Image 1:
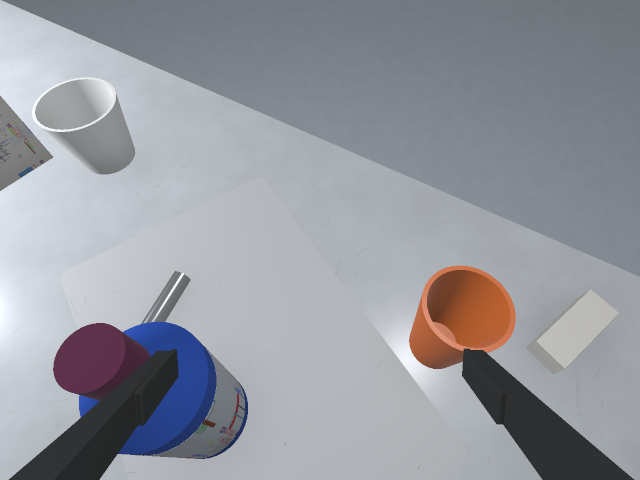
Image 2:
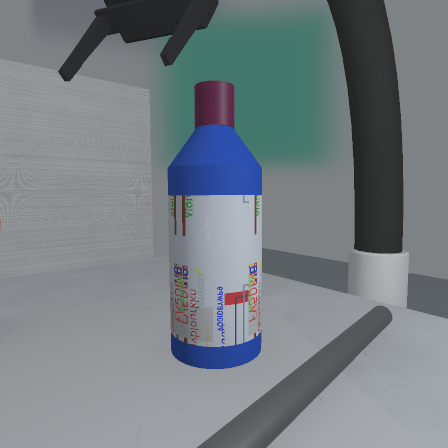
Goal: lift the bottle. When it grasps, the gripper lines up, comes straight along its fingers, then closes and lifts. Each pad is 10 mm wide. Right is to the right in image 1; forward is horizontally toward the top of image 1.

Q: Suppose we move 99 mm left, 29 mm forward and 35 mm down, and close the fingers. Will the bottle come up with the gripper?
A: No
